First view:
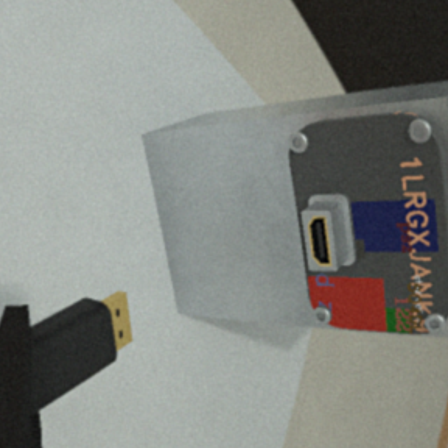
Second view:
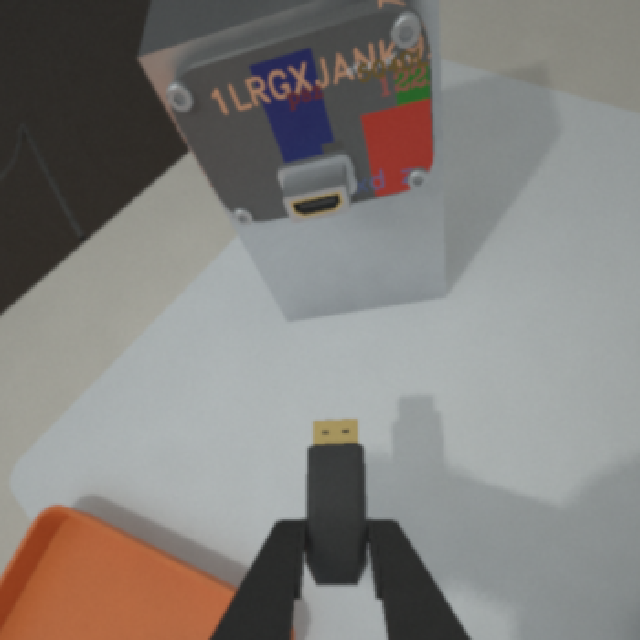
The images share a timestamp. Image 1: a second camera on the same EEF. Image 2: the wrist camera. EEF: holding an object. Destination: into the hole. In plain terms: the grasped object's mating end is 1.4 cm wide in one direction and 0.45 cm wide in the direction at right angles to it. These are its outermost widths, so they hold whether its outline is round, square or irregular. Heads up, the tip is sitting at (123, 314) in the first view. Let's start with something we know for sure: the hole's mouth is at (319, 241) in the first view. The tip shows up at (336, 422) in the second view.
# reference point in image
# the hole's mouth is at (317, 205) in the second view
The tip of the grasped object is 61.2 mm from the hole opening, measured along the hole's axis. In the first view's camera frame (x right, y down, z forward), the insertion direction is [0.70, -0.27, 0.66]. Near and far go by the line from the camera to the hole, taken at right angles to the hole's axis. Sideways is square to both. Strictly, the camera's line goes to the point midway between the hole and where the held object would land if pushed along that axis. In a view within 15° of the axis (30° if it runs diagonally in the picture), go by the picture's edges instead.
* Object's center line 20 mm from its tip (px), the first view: (68, 348)
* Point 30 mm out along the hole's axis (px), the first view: (275, 278)
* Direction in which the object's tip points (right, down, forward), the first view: [0.70, -0.27, 0.66]
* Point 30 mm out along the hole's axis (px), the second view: (316, 284)
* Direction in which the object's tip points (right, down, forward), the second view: [0.00, -0.93, 0.36]
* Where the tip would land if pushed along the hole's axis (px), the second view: (335, 267)
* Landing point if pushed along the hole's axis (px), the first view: (244, 237)
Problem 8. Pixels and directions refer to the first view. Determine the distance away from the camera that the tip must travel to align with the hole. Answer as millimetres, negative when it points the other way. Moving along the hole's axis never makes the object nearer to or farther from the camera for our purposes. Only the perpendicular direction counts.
-23
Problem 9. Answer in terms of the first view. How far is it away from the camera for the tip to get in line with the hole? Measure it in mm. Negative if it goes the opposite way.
-23
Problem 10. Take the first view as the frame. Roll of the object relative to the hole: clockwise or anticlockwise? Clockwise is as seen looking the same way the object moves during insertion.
Clockwise
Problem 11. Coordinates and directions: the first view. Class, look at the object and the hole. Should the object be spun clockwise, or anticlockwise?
anticlockwise
